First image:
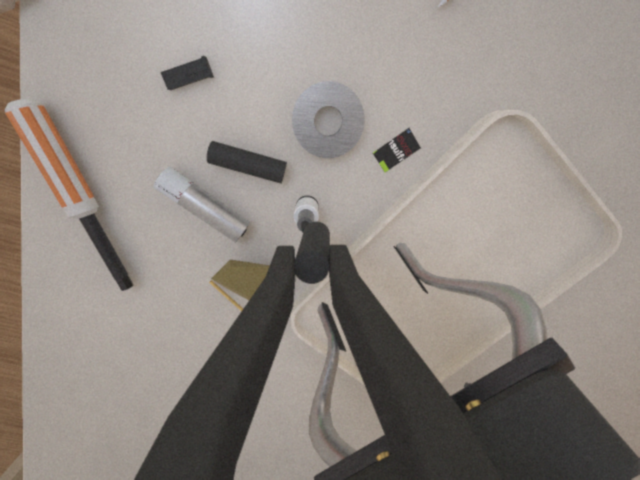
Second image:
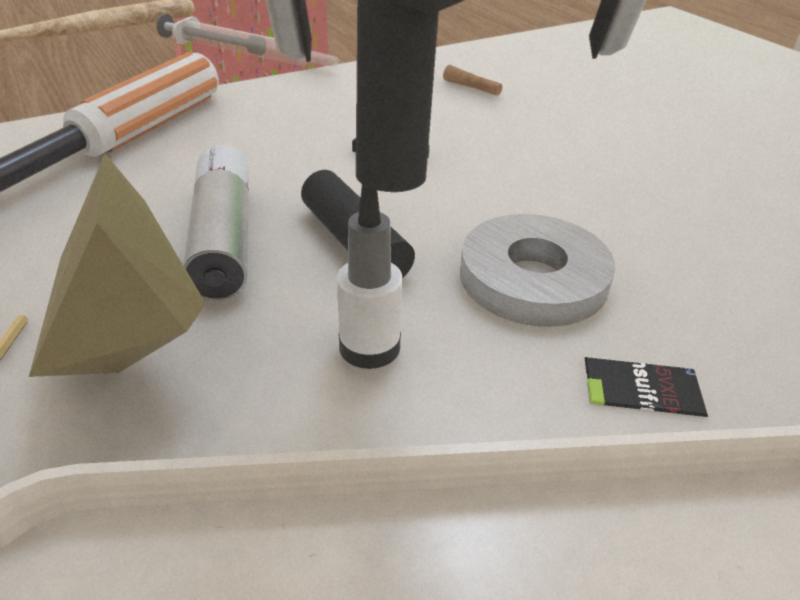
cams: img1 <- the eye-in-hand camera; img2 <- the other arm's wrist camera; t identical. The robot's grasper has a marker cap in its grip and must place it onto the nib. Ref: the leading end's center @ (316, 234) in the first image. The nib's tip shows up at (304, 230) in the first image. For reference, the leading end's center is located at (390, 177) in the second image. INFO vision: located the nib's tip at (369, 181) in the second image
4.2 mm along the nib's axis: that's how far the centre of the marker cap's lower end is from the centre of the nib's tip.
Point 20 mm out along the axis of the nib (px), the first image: (302, 243)
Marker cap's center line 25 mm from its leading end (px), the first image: (314, 248)
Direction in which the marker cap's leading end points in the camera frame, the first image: [0.04, -0.30, 0.95]
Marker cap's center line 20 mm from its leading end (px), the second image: (394, 84)
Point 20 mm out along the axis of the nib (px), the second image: (368, 96)
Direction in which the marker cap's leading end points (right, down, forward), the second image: [-0.04, 0.82, 0.57]
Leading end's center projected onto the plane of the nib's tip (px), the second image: (390, 194)
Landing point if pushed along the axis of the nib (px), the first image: (316, 231)
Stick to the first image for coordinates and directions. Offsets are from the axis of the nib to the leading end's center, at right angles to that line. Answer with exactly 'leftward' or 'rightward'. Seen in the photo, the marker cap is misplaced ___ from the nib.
rightward
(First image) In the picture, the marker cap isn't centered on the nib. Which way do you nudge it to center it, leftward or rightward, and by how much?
Leftward, 7.2 mm
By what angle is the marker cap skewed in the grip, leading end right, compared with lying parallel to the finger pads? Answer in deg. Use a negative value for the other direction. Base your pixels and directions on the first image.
3.7
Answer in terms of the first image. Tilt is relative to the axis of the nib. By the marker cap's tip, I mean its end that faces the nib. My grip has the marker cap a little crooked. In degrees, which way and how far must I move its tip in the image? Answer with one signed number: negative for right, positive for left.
2.5°
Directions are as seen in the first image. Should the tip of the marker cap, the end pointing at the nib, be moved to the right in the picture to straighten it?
No
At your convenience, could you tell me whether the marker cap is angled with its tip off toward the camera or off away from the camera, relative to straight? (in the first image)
Away
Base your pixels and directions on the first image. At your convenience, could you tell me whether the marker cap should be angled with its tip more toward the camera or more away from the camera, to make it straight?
Toward
